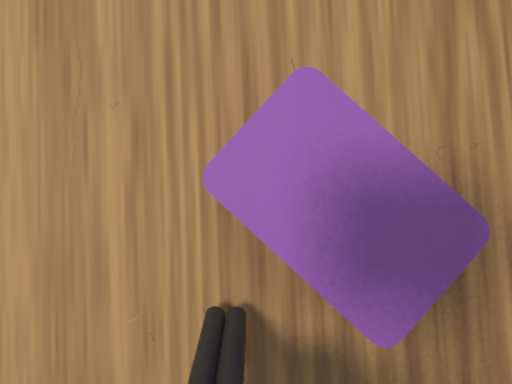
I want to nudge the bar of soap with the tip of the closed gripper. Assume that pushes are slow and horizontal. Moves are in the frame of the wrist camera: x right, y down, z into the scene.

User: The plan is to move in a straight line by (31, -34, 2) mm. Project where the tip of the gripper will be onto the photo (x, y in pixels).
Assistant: (313, 225)

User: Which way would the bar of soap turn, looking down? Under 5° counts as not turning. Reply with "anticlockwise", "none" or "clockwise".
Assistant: none

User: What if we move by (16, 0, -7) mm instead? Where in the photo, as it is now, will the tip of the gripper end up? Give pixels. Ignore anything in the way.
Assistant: (272, 330)
